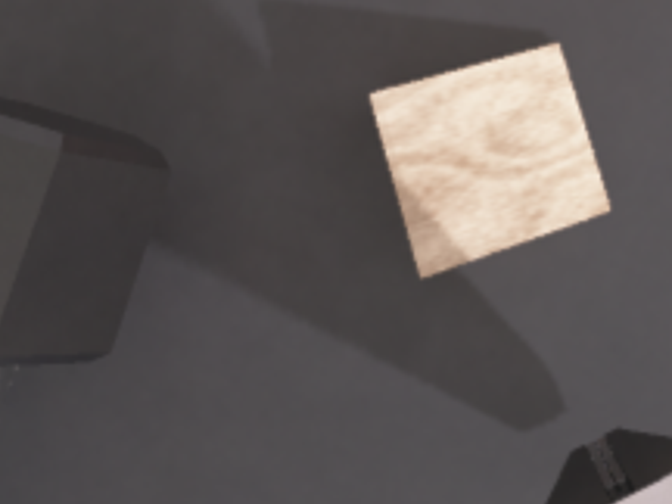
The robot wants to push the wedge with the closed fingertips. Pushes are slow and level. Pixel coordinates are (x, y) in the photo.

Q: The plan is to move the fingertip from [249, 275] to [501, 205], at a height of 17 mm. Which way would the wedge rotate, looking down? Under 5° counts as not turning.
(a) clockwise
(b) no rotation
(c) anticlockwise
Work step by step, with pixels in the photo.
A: In the photo, it goes mostly right.
The center of mass is at [469, 160].
The push's line passes below the center of mass.
Pushing right, below the center of mass, turns it counterclockwise.
Answer: c
